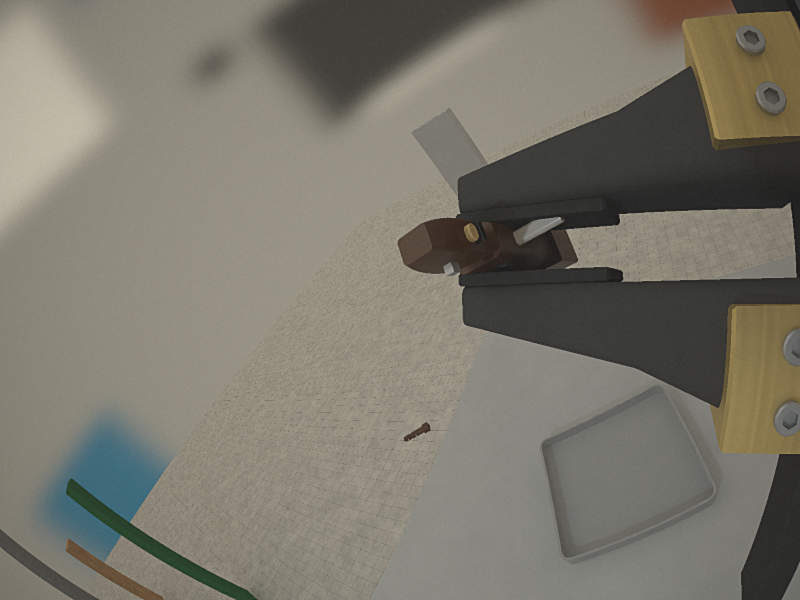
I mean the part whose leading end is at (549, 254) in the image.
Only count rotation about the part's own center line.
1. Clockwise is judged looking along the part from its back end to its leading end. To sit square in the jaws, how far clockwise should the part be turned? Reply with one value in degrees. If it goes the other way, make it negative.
+21

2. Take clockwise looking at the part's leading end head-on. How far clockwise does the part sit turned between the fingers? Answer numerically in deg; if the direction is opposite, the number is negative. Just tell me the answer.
+21

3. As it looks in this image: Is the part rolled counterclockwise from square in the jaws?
yes
